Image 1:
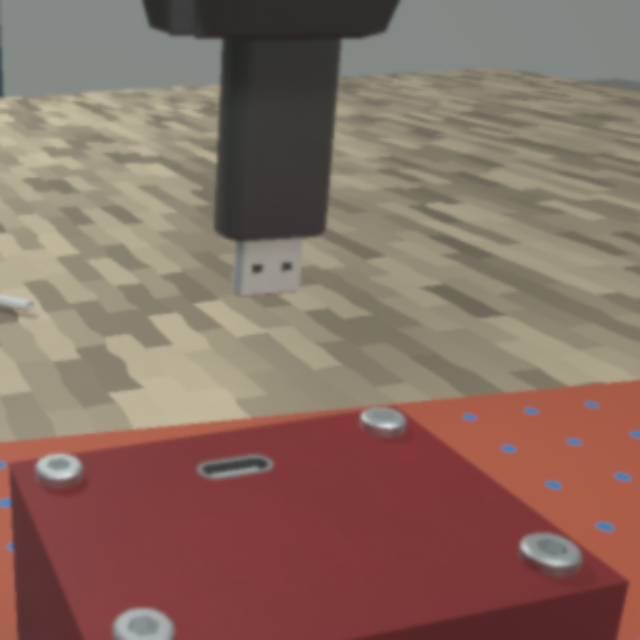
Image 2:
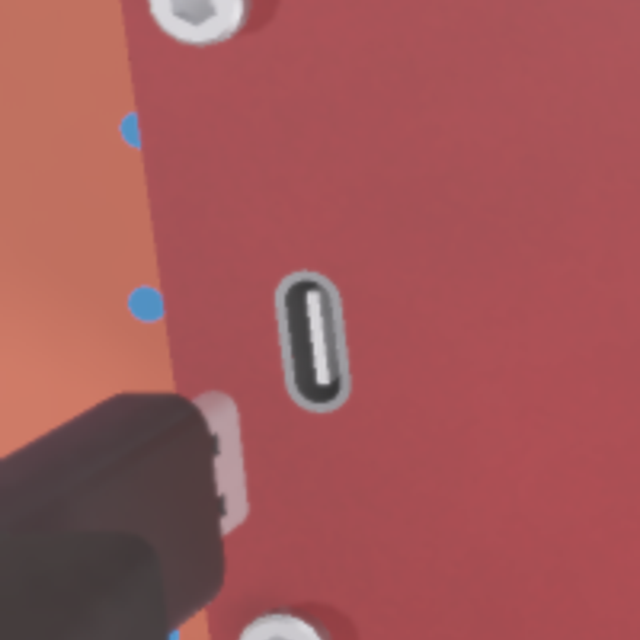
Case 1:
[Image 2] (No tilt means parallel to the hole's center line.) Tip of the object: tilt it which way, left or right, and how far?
2° to the left

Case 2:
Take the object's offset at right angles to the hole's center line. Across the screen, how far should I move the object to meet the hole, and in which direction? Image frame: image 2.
5 mm to the left

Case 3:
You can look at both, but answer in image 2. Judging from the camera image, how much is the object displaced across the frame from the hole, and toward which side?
5 mm toward the right

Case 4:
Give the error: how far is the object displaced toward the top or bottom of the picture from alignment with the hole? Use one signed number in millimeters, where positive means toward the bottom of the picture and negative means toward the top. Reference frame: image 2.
-1 mm

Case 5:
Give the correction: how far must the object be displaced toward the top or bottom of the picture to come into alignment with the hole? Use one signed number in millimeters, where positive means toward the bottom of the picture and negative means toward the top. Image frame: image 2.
+1 mm

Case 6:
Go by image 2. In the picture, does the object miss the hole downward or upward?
It misses upward in the picture.

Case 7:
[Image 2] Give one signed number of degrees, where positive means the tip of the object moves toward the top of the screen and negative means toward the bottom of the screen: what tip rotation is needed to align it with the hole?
2
